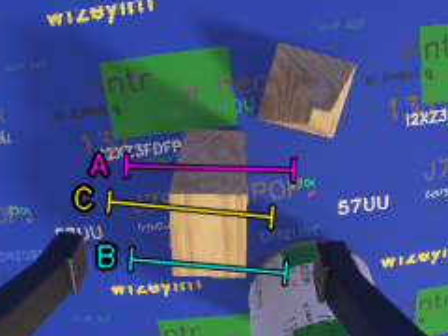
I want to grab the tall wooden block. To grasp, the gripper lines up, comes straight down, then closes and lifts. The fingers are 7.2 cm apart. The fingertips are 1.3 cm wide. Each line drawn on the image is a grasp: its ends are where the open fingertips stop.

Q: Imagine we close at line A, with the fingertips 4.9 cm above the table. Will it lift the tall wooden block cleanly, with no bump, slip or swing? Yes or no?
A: Yes
